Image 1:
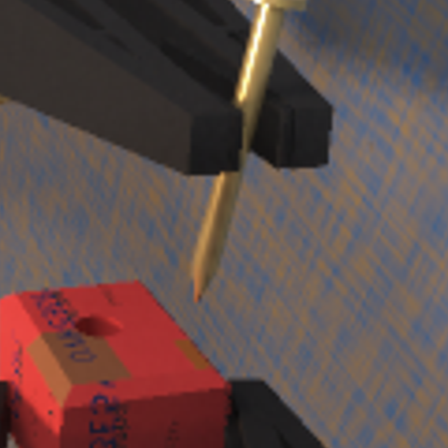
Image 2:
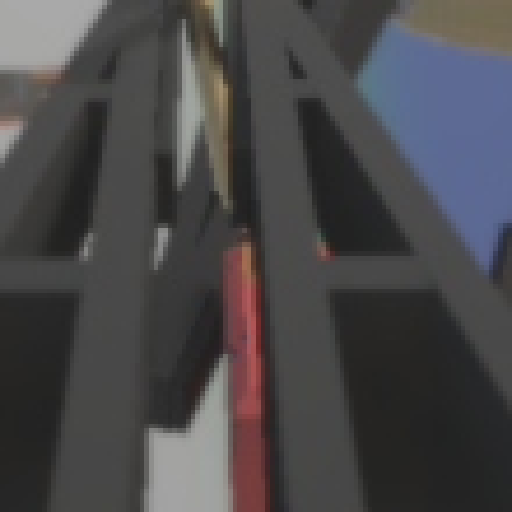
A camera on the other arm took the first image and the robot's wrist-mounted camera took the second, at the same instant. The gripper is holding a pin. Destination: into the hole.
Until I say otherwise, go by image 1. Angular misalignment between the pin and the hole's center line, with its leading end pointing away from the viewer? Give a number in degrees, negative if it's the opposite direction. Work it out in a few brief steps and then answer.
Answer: If it were straight, the pin would be seen about 65° from end-on
It's seen about 69° from end-on
Its tail end leans 69 - 65 = 4° away from the viewer, so its leading end points toward the viewer
Answer: -4
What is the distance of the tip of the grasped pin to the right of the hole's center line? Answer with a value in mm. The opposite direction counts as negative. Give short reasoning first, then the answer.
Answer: Leading end at (196, 302), hole at (98, 326)
Gap along the axis ≈ 4.9 mm
Pushed straight in, it lands at (193, 342)
Its miss has a component of 95.3 px to the right
Scale that way ≈ 8.98 px/mm
Offset = 95.3 / 8.98 = 10.6 mm
Answer: 10.6
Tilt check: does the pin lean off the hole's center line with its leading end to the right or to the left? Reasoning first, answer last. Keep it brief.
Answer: Leading end at (196, 302)
30 mm back along its center line: (265, 32)
If it were straight, that would be at (217, 28)
The difference has a component of 49.6 px to the right
At about 10.03 px/mm, that's 49.6 / 10.03 = 4.9 mm
Its tail end leans asin(4.9 / 30) = 9° that way, so its leading end points to the left
Answer: left
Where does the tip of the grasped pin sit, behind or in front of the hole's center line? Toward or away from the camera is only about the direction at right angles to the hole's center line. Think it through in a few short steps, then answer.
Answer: Image 1: leading end at (196, 302), hole at (98, 326)
Image 2: leading end at (241, 229), hole at (341, 314)
Let g be the gap along the axis, d the offset away from image 1's camera, and s the offset to the right in image 1
s ≈ 10.6 mm
In image 1 it looks 3.1 mm out along the axis: 0.9 g + 0.44 d - 0.02 s = 3.1
In image 2 it looks 7.0 mm out along the axis: 0.85 g - 0.51 d + 0.15 s = 7.0
Solving: g = 4.9 mm, d = -2.5 mm
Answer: in front
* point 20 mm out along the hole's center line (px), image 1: (106, 157)
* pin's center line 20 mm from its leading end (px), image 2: (202, 33)
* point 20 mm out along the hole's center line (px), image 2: (344, 109)
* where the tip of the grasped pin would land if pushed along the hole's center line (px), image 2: (241, 277)
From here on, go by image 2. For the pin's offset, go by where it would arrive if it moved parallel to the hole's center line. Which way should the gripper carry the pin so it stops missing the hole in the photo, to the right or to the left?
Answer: It should carry it to the right.
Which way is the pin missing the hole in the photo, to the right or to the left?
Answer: It's missing it to the left.
